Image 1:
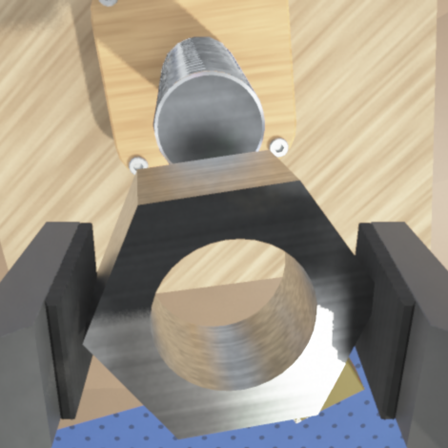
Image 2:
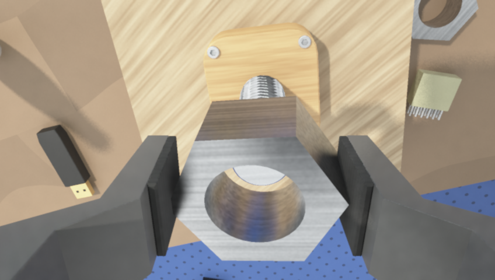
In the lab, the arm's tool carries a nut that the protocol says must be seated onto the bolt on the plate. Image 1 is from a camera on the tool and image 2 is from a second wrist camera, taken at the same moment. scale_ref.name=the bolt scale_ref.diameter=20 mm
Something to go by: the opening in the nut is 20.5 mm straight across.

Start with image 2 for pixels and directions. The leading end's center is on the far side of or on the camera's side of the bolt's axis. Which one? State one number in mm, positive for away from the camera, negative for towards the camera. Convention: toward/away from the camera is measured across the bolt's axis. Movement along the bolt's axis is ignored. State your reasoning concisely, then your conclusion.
Image 2: leading end at (261, 158), bolt at (261, 161)
Image 1: leading end at (217, 264), bolt at (210, 128)
Let g be the gap along the axis, d the offset away from image 2's camera, and s the offset to the right in image 2
s ≈ 0.0 mm
In image 2 it looks -0.7 mm out along the axis: 0.52 g + 0.85 d = -0.7
In image 1 it looks 19.6 mm out along the axis: 0.24 g - 0.95 d - 0.17 s = 19.6
Solving: g = 22.9 mm, d = -14.8 mm
Answer: -14.8

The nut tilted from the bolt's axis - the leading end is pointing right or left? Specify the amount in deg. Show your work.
Leading end at (261, 158)
10 mm back along its center line: (257, 184)
If it were straight, that would be at (260, 182)
The difference has a component of 3.3 px left
At about 4.62 px/mm, that's 3.3 / 4.62 = 0.7 mm
Its rear end leans asin(0.7 / 10) = 4° that way, so its leading end points right
Answer: 4° right

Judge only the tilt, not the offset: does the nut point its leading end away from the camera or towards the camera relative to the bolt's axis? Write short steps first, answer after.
Leading end at (261, 158)
10 mm back along its center line: (257, 184)
If it were straight, that would be at (260, 182)
The difference has a component of 2.6 px away from the camera
At about 3.82 px/mm, that's 2.6 / 3.82 = 0.7 mm
Its rear end leans asin(0.7 / 10) = 4° that way, so its leading end points towards the camera
Answer: towards
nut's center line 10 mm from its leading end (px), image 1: (226, 293)
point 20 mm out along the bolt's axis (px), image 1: (216, 162)
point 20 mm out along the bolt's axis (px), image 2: (260, 200)
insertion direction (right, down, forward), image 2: [0.04, -0.47, 0.88]
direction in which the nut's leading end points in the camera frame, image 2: [0.11, -0.53, 0.84]
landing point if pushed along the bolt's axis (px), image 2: (262, 118)
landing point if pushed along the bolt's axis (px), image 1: (210, 208)

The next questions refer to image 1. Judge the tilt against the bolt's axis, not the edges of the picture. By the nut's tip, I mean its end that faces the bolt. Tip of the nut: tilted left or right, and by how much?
Left by 5°

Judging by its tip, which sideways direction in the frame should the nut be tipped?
Right

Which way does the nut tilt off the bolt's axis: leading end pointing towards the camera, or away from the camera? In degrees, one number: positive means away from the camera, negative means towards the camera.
3
